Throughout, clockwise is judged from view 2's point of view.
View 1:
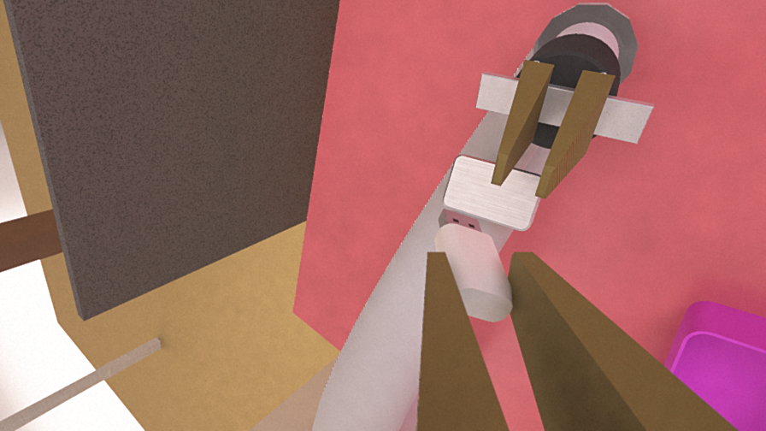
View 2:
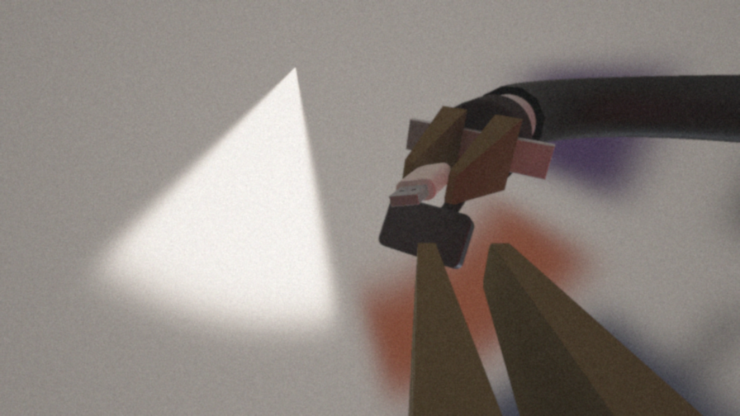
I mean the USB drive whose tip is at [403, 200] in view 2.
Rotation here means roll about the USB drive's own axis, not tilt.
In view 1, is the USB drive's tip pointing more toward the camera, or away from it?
away
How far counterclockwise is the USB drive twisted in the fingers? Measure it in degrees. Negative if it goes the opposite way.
20
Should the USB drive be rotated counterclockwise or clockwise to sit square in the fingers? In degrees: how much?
clockwise, 20°
